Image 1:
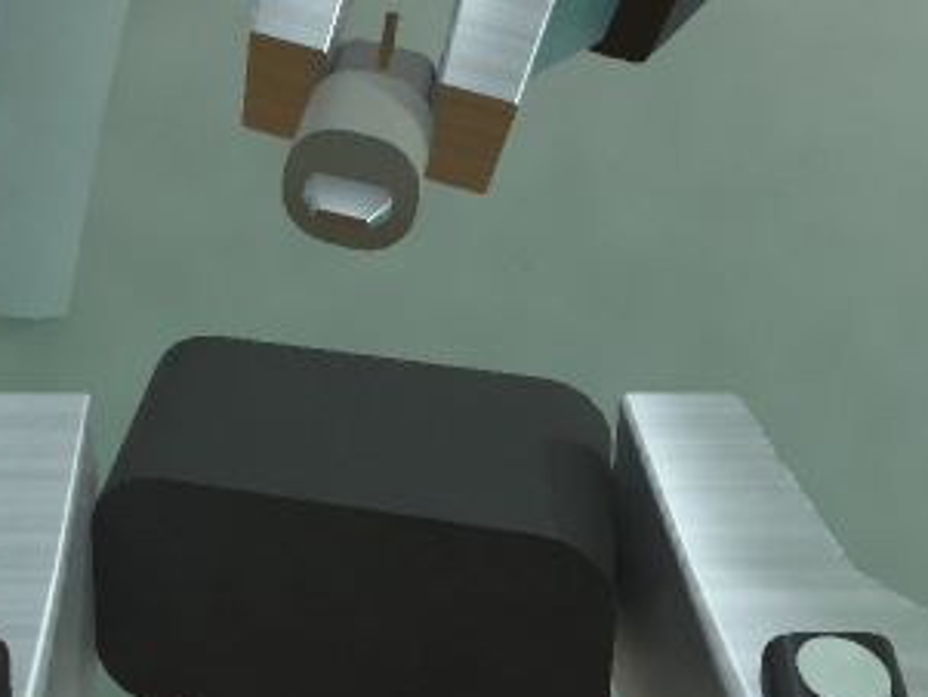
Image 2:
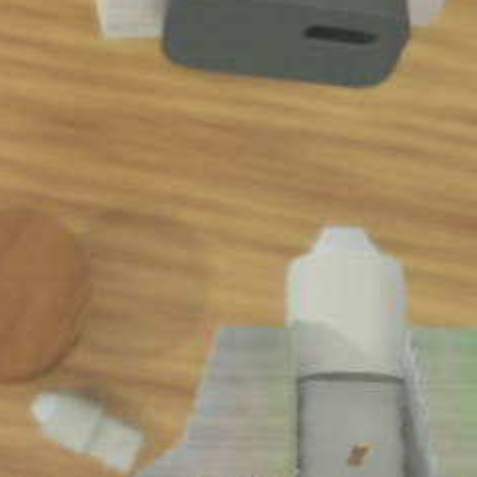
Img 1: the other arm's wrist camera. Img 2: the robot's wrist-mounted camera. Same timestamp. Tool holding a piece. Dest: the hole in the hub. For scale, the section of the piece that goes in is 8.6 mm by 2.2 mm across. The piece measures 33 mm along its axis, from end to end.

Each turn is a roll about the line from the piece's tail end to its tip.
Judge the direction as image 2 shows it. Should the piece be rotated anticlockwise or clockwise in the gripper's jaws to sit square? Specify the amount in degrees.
anticlockwise, 3°
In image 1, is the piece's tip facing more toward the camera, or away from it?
toward
